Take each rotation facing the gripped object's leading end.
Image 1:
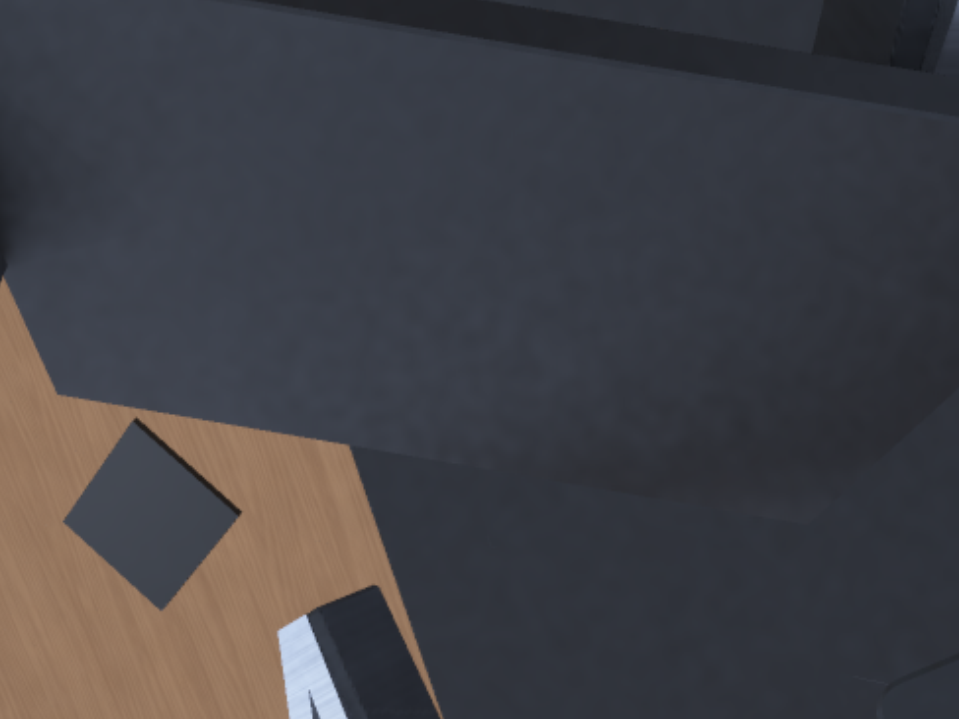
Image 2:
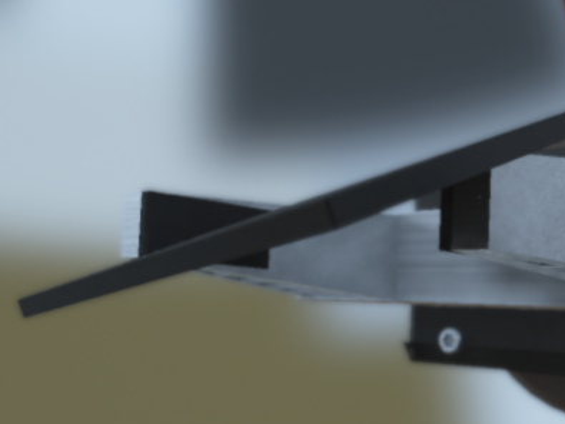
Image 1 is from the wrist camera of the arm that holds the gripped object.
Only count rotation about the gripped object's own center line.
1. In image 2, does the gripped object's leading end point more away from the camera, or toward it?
toward
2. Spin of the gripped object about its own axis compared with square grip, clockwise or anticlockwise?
anticlockwise
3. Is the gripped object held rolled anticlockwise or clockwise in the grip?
anticlockwise
